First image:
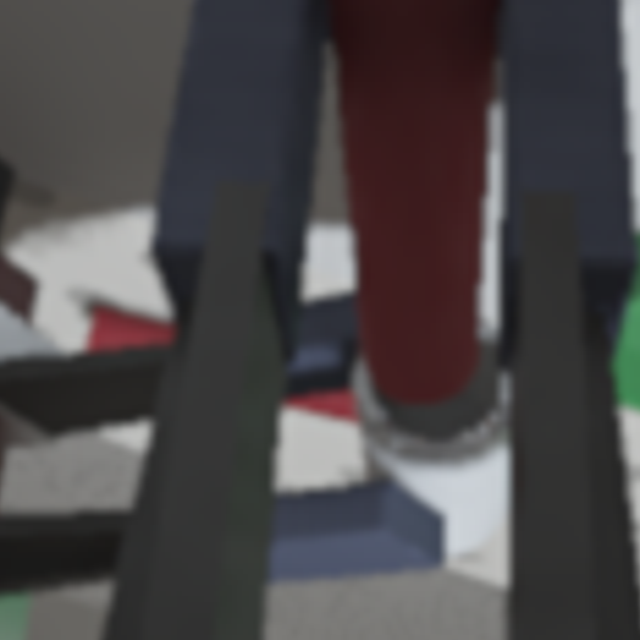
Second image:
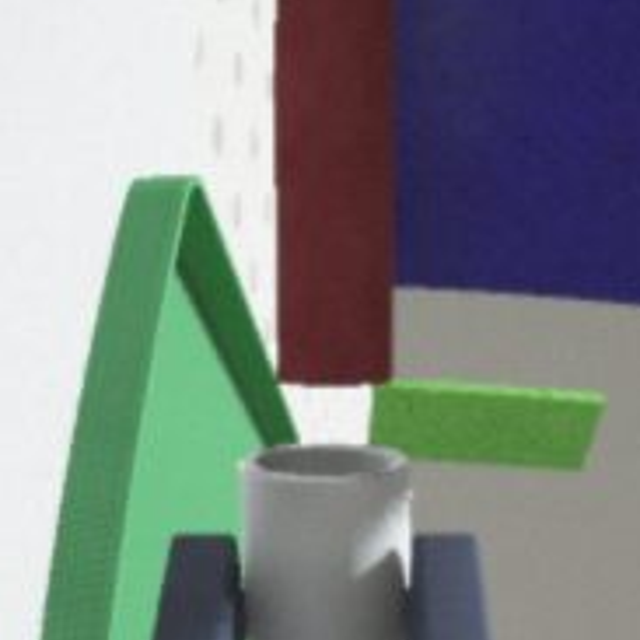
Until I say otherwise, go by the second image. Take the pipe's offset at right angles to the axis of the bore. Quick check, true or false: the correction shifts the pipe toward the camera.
False

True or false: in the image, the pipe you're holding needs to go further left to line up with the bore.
True

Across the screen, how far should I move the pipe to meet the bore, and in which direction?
1.2 mm to the left

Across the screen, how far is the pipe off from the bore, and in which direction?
1.2 mm to the right
